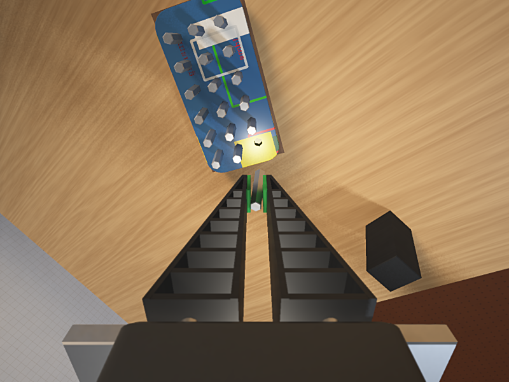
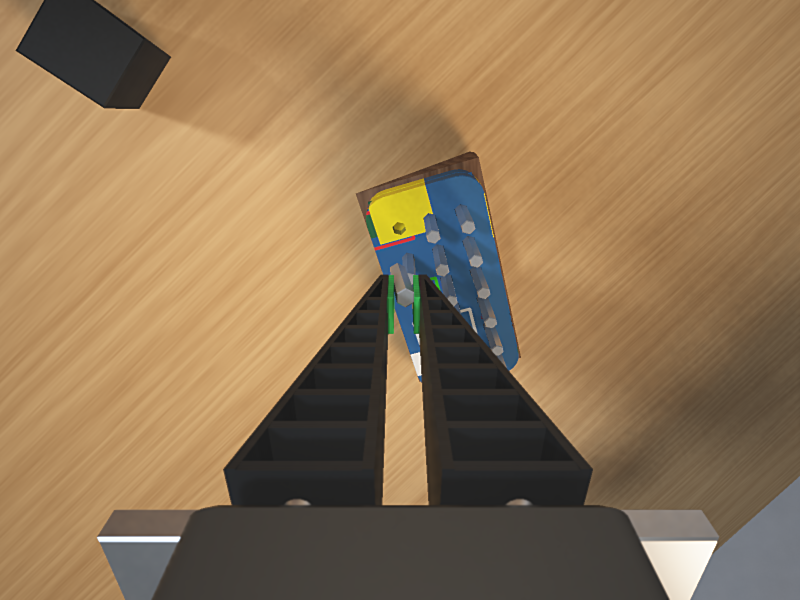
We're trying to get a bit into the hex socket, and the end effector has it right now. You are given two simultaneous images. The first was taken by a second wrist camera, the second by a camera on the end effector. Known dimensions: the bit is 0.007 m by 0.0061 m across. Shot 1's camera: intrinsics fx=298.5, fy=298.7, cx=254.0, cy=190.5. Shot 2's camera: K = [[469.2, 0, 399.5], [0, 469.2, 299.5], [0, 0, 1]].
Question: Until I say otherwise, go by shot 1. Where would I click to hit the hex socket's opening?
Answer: (258, 142)
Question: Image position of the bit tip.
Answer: (260, 173)
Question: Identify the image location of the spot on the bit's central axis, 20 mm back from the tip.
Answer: (257, 190)
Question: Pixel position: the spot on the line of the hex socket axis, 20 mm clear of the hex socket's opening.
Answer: (258, 150)
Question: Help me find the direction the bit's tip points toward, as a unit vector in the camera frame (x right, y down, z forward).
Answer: [0.09, -0.58, 0.81]
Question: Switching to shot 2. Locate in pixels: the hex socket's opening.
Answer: (399, 228)
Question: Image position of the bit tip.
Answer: (397, 270)
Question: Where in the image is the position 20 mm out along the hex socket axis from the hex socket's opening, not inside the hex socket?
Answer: (399, 241)
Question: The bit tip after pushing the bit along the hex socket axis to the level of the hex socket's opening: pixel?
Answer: (398, 225)
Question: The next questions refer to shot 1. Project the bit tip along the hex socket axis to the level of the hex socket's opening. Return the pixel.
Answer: (258, 144)
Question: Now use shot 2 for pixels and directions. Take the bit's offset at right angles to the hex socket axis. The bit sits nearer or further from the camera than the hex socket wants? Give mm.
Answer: Nearer, 1.7 mm.
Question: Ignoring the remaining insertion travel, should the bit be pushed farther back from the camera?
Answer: Yes.
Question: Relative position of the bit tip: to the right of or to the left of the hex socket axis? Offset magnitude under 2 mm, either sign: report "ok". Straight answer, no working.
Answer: ok
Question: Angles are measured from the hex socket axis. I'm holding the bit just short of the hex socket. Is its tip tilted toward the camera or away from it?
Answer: Away from the camera.
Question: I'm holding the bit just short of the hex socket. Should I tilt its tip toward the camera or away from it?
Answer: Toward the camera.
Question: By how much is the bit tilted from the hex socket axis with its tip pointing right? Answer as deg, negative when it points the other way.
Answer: -5
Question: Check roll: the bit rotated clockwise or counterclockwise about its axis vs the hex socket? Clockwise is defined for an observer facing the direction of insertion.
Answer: clockwise
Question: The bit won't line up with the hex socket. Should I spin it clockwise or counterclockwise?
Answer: Spin it 16° counterclockwise.
